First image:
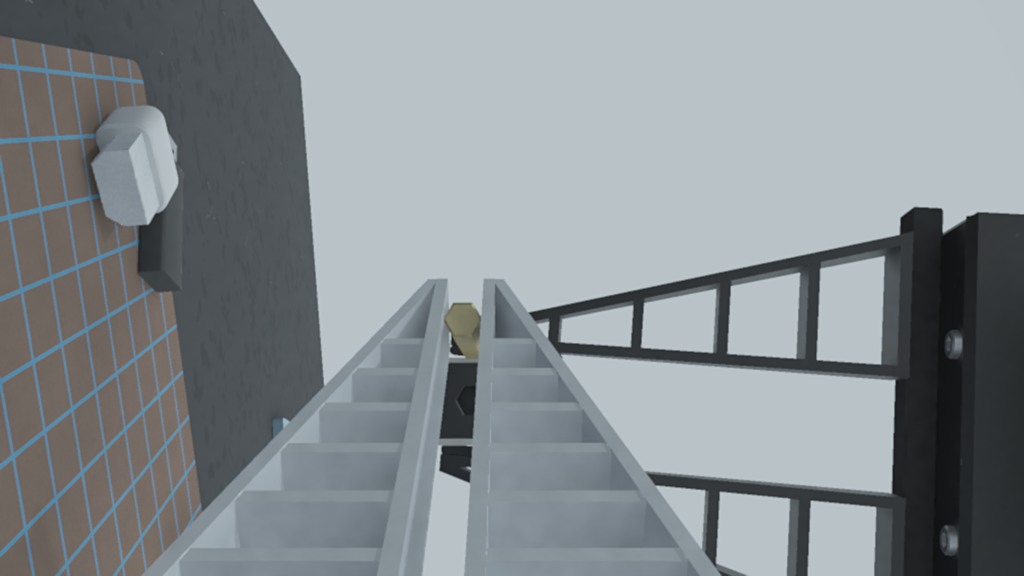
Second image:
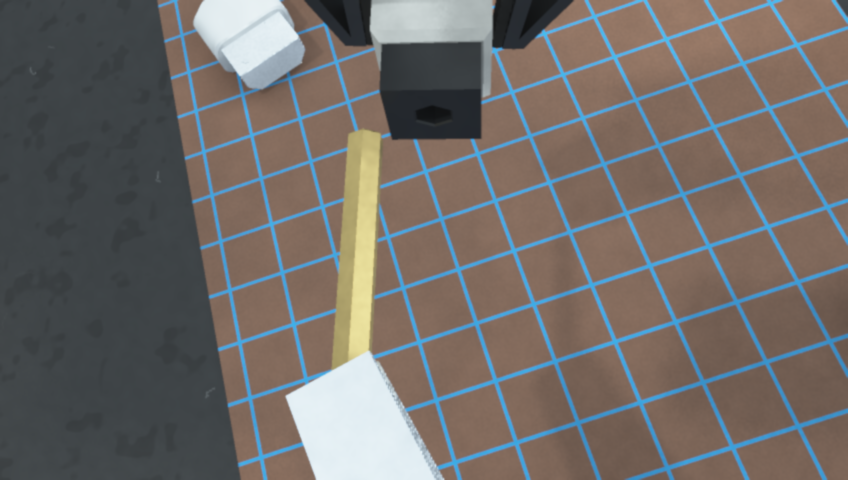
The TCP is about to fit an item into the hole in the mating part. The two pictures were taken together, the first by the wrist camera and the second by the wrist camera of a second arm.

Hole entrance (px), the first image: (472, 400)
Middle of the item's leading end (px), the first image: (474, 346)
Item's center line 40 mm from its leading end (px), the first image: (464, 324)
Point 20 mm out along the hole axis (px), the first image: (467, 398)
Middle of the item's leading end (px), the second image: (366, 135)
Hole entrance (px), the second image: (433, 116)
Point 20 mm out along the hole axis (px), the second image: (430, 246)
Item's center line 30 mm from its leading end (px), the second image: (353, 341)
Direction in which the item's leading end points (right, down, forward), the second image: [0.03, -0.95, 0.32]
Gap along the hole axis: 3 mm
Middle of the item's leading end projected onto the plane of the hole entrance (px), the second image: (367, 115)
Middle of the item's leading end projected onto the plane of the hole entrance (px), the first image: (474, 347)
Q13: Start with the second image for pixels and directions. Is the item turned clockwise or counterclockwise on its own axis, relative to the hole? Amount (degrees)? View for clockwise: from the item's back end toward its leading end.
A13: 0°
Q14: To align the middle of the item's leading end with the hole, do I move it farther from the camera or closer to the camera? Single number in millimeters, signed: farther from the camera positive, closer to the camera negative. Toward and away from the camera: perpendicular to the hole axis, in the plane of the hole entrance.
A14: -1
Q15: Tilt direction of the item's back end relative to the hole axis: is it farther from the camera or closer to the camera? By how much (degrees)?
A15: 0°
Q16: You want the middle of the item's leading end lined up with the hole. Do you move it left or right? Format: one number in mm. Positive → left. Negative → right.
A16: -10
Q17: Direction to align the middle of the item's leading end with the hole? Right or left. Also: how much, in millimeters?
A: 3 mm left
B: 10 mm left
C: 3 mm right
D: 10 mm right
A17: D
